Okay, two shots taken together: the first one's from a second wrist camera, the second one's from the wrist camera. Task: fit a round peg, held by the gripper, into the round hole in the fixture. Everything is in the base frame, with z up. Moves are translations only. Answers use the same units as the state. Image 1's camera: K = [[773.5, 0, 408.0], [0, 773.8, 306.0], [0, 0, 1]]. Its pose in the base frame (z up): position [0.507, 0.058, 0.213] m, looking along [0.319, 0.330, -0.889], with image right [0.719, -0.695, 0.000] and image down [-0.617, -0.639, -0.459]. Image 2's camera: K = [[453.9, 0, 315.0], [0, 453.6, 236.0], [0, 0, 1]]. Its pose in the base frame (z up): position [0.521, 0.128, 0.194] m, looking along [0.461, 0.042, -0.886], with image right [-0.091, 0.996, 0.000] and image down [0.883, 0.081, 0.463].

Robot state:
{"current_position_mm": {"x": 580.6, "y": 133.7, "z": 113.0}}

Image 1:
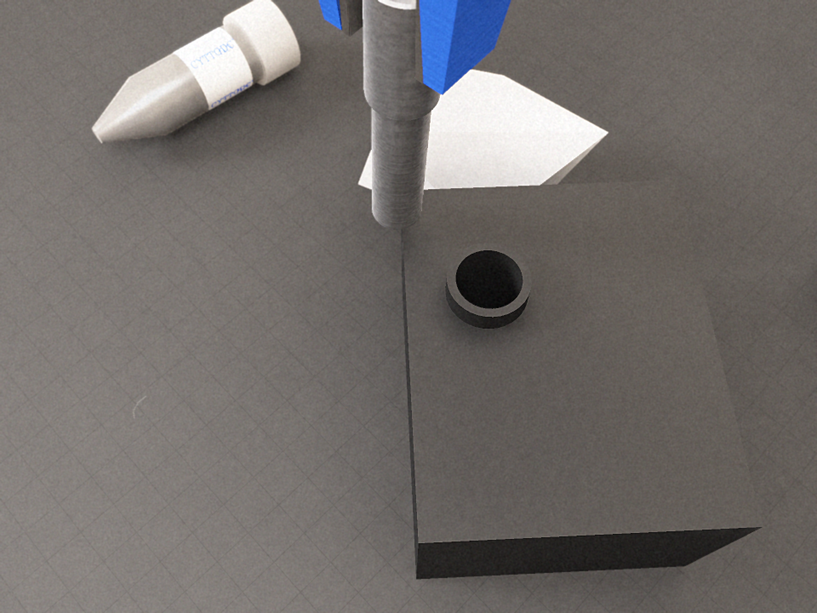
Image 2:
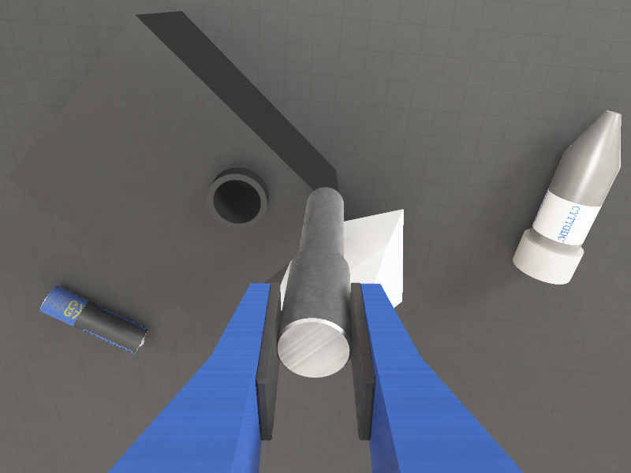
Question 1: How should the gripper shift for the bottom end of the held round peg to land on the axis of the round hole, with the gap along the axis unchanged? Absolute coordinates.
{"x": 582.7, "y": 104.9, "z": 113.0}

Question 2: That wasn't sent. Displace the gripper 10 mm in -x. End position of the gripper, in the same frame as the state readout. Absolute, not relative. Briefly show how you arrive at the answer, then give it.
Now at {"x": 580.6, "y": 133.7, "z": 113.0}
Move by {"x": -10.0, "y": 0.0, "z": 0.0}
x: 580.6 - 10.0 = 570.6
y: 133.7 + 0.0 = 133.7
z: 113.0 + 0.0 = 113.0
Answer: {"x": 570.6, "y": 133.7, "z": 113.0}
